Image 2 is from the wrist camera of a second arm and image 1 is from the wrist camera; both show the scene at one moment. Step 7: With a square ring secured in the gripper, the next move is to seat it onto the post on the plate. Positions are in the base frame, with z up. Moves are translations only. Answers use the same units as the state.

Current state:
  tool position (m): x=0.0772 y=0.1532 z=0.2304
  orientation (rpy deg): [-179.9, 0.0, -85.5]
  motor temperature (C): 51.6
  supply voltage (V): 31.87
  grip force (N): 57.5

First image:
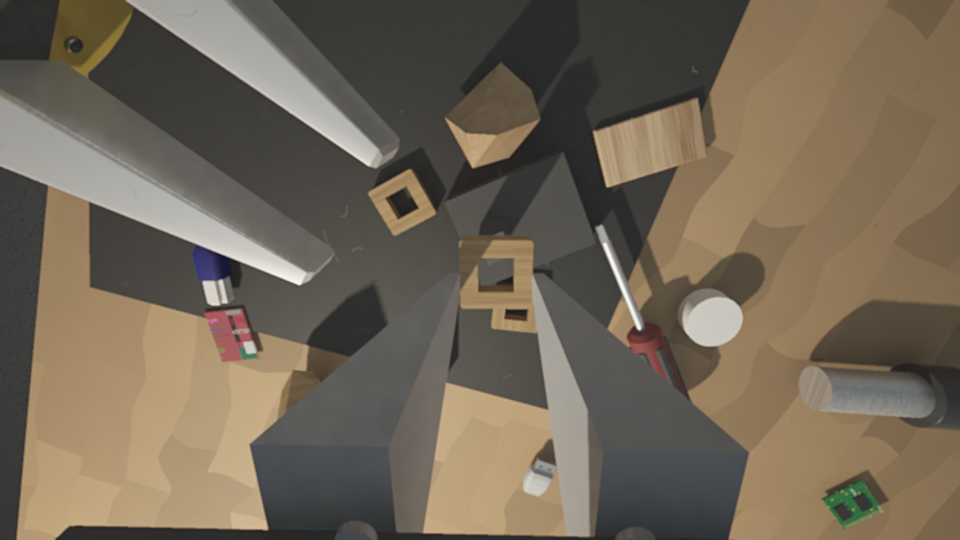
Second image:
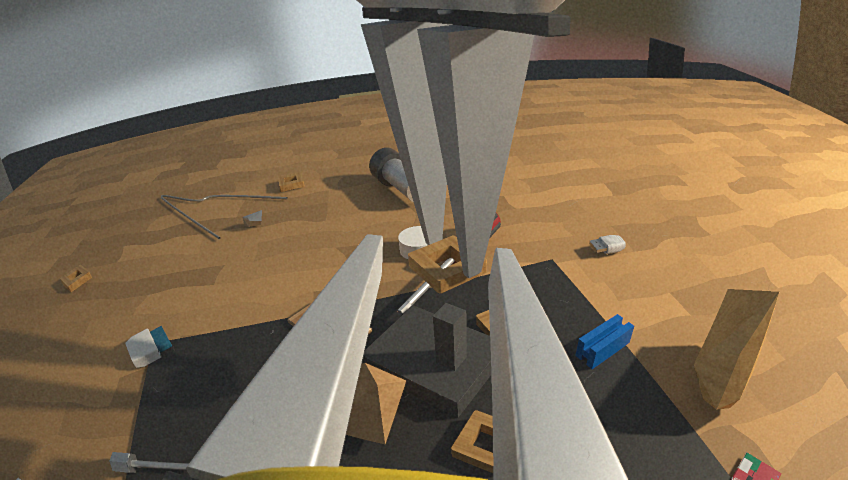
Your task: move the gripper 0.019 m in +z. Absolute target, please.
x=0.0772 y=0.1532 z=0.2494
